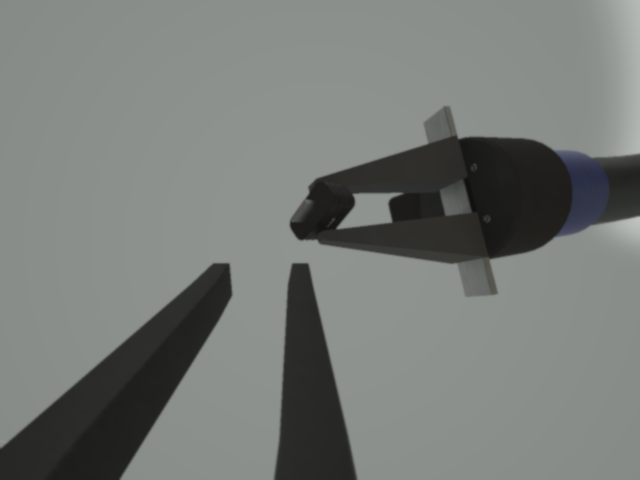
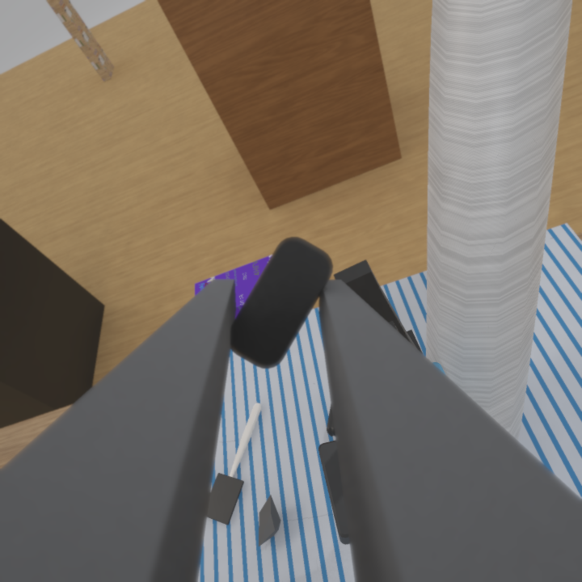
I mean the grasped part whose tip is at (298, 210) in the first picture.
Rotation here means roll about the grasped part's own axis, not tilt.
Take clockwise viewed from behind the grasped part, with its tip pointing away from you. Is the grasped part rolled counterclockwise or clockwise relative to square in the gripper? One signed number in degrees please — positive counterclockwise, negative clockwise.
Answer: -30

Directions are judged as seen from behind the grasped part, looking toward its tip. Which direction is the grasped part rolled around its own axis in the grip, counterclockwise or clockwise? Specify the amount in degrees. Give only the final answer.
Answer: Clockwise, 30°

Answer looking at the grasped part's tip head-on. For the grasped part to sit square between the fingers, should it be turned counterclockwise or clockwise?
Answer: Clockwise

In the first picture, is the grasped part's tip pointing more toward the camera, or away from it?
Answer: Toward
